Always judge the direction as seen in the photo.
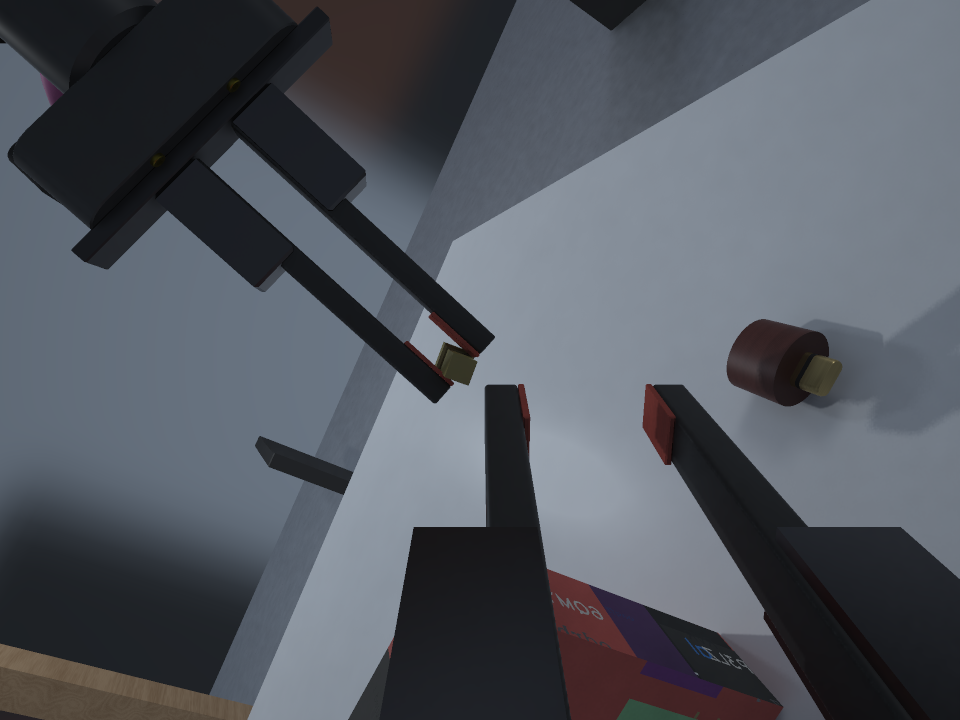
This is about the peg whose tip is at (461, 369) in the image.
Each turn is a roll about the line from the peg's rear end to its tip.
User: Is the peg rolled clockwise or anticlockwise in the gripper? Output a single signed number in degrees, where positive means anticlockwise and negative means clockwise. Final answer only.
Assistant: 22
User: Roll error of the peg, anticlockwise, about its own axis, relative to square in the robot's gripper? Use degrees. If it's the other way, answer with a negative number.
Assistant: 22
